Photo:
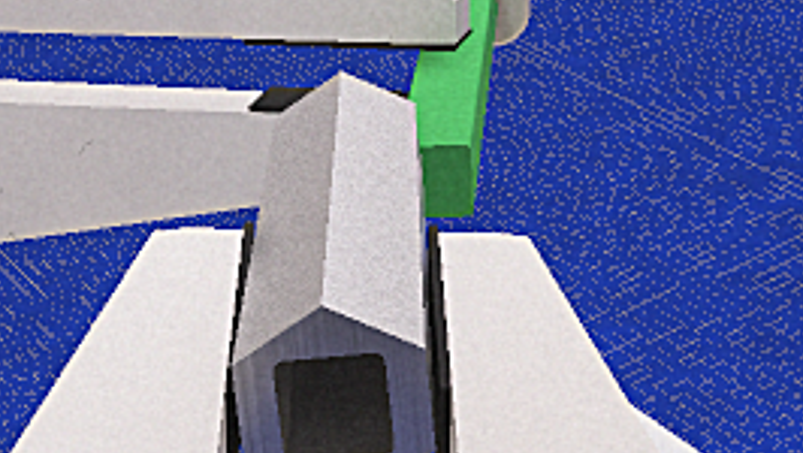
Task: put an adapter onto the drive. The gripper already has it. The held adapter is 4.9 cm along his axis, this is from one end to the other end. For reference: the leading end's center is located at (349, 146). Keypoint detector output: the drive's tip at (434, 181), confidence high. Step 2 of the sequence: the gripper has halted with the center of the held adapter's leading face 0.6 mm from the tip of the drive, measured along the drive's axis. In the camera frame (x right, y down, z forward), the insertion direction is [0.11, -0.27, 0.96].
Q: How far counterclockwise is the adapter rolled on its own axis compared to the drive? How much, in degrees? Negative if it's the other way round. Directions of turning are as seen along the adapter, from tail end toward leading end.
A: 3.0
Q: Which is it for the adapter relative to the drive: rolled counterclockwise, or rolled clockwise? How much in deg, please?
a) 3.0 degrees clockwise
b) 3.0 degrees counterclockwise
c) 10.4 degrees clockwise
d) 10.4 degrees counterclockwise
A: b
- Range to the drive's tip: 16.9 cm
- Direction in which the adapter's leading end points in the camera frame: [0.02, -0.26, 0.96]
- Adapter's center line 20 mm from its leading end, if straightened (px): (321, 235)
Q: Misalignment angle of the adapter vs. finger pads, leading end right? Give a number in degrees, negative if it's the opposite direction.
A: 1.1
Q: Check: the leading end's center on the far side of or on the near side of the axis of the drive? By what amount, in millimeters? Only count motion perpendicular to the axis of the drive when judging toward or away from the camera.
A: 1.4 mm to the near side
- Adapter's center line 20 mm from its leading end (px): (344, 233)
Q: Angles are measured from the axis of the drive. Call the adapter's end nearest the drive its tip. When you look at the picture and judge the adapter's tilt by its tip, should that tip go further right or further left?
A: The tip should go further right.
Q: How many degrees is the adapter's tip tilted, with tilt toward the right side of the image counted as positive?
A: -4.6°
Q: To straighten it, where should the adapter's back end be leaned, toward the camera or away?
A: It should be leaned away from the camera.
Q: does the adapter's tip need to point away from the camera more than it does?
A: no
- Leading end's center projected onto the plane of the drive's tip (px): (350, 144)
